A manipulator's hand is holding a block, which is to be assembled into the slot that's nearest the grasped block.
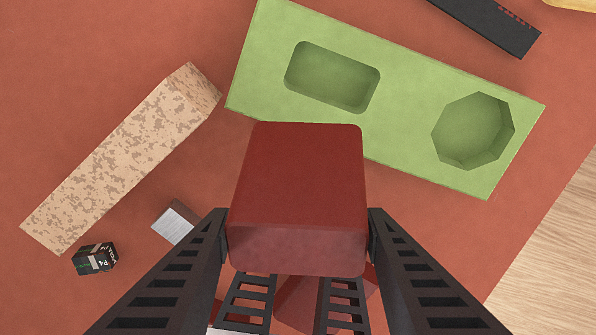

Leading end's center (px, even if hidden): [306, 145]
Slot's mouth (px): [331, 79]
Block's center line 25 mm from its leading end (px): [303, 182]
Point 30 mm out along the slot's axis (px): [336, 92]
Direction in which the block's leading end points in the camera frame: [0.08, -0.63, 0.77]
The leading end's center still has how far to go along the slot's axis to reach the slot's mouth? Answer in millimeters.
Can't tell exactly from nearly end-on: roughly 38 to 62 mm. A look from the side would settle it.
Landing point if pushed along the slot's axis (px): [305, 115]
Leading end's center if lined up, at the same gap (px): [340, 102]
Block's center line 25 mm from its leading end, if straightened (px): [308, 168]
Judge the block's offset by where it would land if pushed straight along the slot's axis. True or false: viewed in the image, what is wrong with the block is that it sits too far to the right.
False
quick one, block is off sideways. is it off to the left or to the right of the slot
to the left
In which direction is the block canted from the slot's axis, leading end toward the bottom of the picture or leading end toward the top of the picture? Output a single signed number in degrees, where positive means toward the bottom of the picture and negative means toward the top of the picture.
-16
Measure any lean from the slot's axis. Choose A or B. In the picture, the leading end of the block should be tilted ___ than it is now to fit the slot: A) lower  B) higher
A
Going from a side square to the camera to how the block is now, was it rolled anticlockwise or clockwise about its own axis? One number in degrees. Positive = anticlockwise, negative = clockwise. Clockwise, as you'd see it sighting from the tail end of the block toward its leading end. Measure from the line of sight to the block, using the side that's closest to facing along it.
5
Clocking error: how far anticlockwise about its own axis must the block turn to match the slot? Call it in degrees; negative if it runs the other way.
-21
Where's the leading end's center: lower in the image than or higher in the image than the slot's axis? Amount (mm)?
19.9 mm lower
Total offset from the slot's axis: 24.4 mm
